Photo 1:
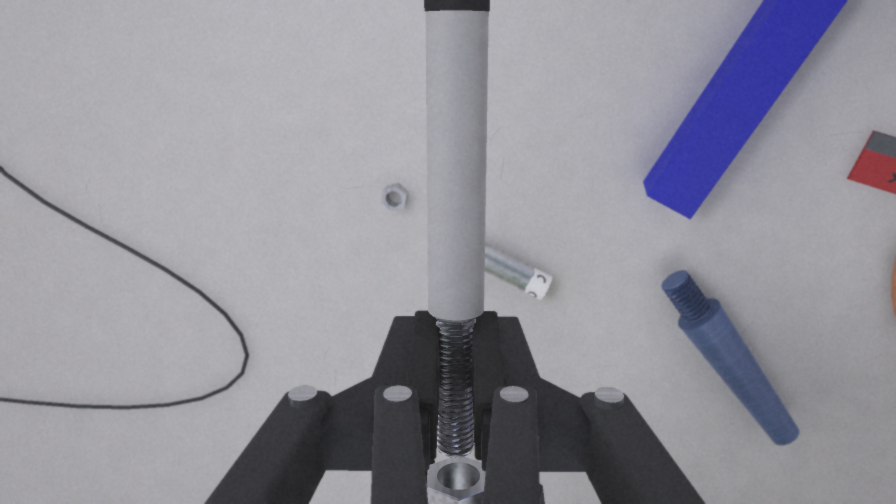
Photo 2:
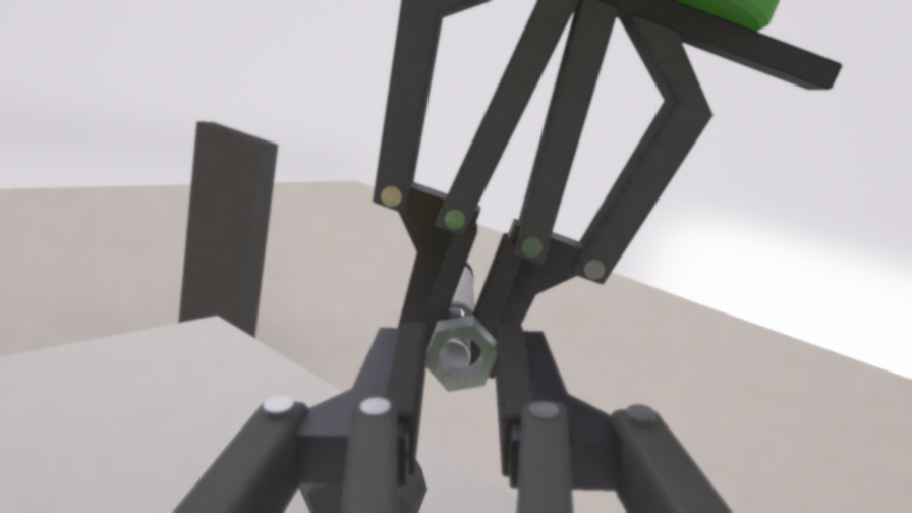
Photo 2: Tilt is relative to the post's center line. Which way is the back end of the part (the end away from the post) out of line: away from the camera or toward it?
Away from the camera

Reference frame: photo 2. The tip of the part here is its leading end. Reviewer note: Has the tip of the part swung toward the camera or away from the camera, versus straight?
The tip has swung 3° toward the camera.

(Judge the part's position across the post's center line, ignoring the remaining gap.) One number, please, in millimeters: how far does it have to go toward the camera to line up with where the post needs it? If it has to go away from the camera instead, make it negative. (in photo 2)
-3.6 mm

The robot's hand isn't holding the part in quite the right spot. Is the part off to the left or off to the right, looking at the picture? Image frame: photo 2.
It's off to the right.

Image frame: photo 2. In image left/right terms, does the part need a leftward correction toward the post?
Yes

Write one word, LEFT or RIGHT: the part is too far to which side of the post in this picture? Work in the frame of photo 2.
RIGHT
